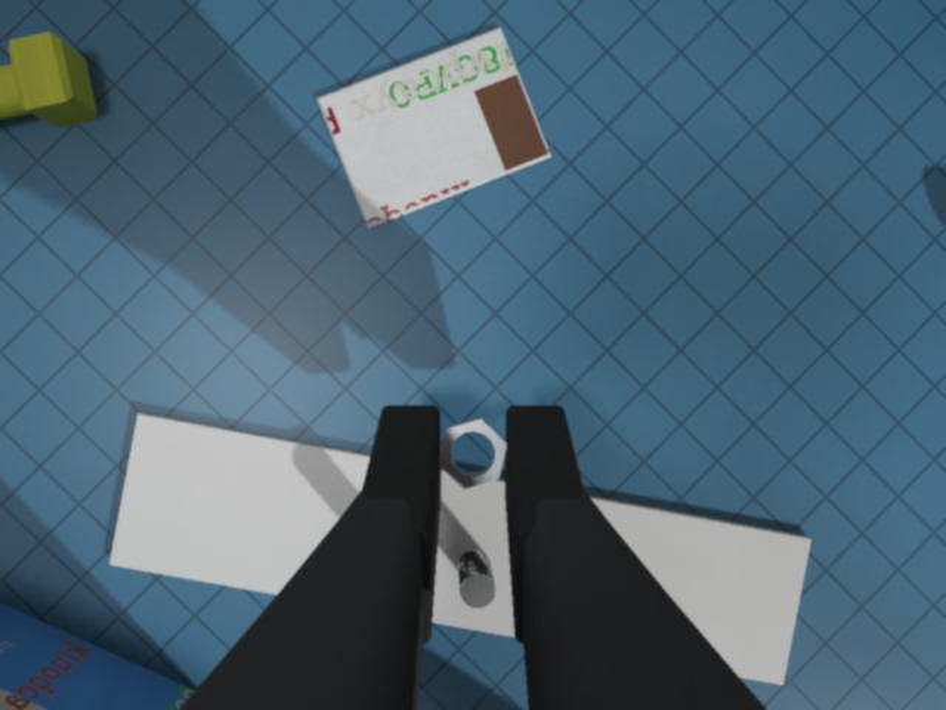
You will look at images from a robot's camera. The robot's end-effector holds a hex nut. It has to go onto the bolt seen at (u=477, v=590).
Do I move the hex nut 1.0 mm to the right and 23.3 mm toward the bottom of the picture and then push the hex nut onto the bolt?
Yes. It's already straight, so go ahead.
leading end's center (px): (472, 450)
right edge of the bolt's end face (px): (495, 590)
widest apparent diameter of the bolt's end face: 36 px
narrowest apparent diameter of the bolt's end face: 35 px
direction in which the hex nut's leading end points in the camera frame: [0.00, -0.01, 1.00]
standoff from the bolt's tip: 2.8 mm
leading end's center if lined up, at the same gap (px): (478, 596)
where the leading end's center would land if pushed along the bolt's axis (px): (471, 447)
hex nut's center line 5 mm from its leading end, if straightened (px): (473, 454)
